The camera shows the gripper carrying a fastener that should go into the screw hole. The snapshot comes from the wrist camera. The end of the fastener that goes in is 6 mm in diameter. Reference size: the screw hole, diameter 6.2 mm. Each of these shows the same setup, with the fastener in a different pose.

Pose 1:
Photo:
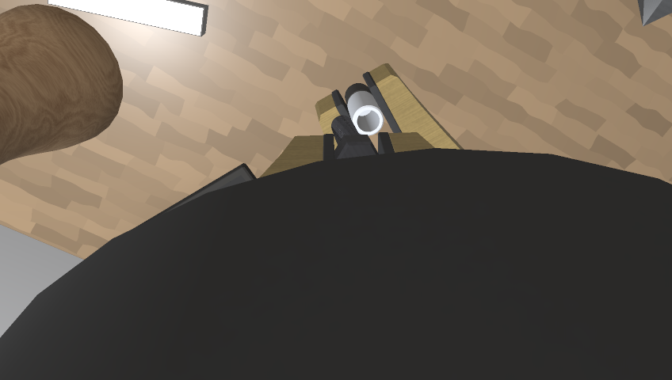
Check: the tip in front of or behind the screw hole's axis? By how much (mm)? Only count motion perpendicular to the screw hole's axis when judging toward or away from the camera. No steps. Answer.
2 mm in front
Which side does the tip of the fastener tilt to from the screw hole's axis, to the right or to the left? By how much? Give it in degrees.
3° left
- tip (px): [341, 125]
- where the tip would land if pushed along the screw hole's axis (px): [340, 121]
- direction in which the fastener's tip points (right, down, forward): [-0.12, -0.39, 0.91]
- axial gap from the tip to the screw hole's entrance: 4 mm

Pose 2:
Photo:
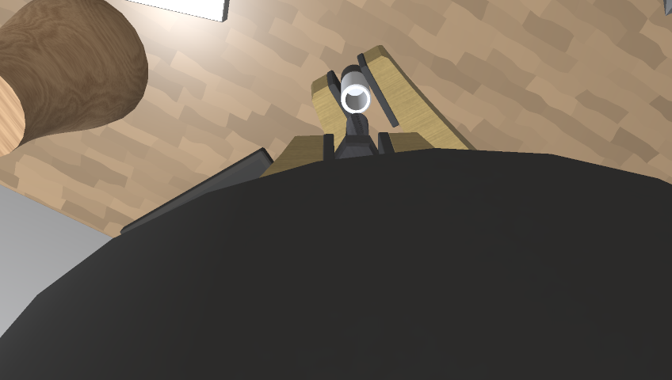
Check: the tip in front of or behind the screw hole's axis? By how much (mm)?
3 mm behind
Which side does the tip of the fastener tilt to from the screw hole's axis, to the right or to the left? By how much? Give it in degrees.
2° right
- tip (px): [357, 122]
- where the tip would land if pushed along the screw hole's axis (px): [356, 110]
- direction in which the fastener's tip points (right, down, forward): [0.04, -0.42, 0.90]
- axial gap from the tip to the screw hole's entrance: 12 mm

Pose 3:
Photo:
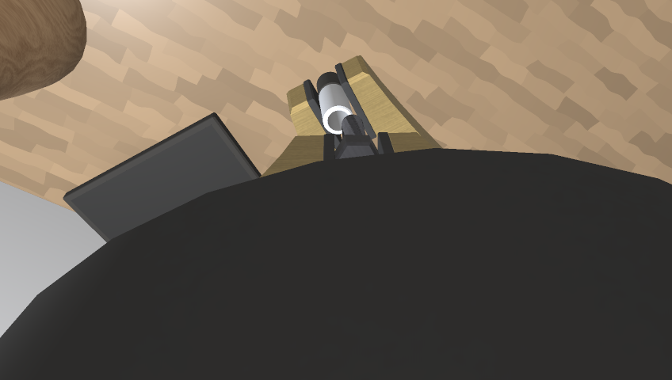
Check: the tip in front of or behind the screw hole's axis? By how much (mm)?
1 mm in front
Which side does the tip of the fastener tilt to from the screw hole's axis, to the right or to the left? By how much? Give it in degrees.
3° right
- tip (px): [352, 124]
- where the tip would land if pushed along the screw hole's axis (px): [349, 114]
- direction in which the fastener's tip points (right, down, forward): [-0.02, -0.40, 0.91]
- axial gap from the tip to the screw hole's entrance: 7 mm

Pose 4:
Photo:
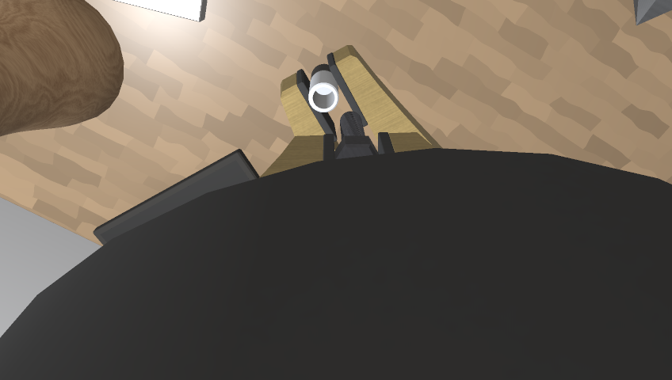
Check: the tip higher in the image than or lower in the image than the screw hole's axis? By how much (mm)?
3 mm lower
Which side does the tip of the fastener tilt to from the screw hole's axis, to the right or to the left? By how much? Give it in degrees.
1° left
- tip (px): [350, 121]
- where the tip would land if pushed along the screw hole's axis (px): [349, 109]
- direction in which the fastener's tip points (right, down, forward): [-0.03, -0.45, 0.89]
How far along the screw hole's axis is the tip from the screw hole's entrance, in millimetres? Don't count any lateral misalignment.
Unclear when looking along the axis: probably 8 to 24 mm. A look from the side would settle it.

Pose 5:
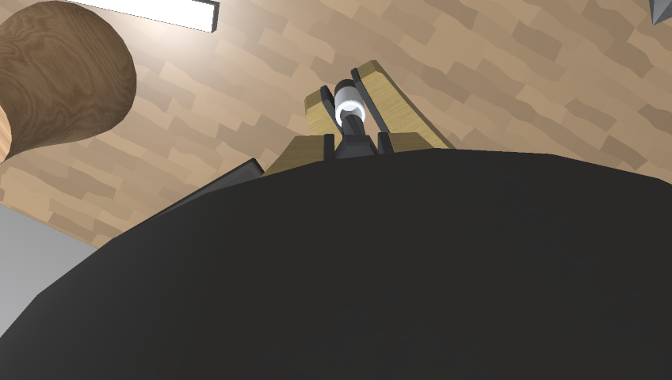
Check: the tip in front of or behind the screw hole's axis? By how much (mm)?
0 mm
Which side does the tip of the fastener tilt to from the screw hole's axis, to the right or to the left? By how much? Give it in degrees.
0°
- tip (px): [352, 124]
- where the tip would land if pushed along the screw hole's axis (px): [350, 115]
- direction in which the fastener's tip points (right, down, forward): [-0.02, -0.40, 0.91]
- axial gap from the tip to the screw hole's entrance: 9 mm

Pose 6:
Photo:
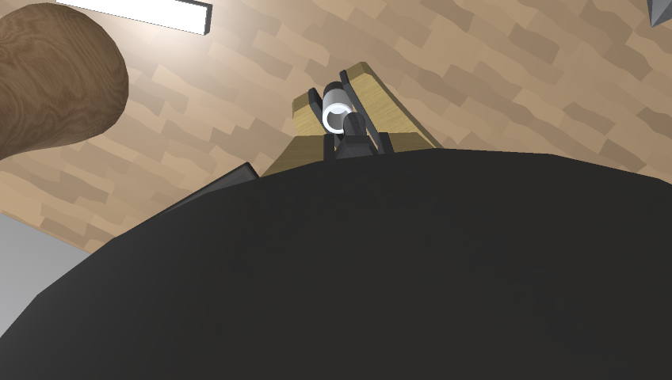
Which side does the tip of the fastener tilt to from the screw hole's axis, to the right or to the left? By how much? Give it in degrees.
2° right
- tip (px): [354, 122]
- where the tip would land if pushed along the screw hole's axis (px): [353, 118]
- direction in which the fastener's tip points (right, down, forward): [0.01, -0.44, 0.90]
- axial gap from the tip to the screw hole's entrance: 4 mm

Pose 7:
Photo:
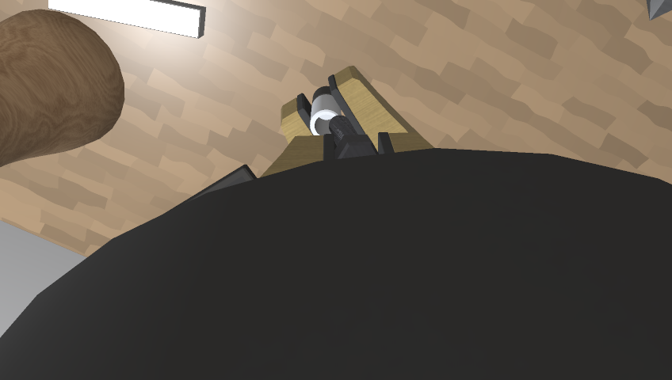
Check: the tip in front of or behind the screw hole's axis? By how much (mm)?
0 mm
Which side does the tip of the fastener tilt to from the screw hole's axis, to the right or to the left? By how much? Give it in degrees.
8° left
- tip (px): [339, 125]
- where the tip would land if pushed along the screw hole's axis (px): [339, 124]
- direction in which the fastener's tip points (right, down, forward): [-0.15, -0.40, 0.91]
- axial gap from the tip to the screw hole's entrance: 1 mm

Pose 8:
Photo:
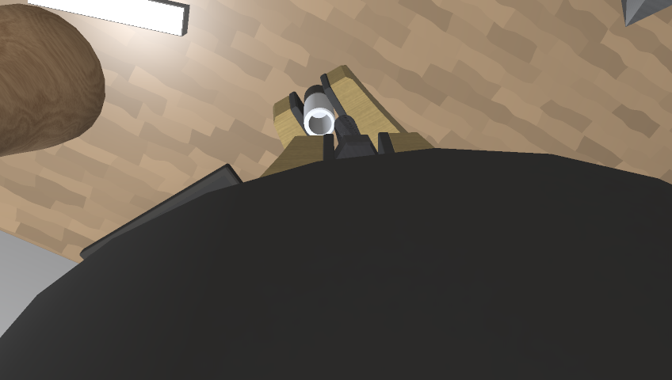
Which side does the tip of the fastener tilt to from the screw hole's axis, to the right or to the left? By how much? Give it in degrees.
2° left
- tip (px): [344, 125]
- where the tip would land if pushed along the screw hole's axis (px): [343, 122]
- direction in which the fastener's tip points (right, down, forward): [-0.09, -0.40, 0.91]
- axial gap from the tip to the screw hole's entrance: 2 mm
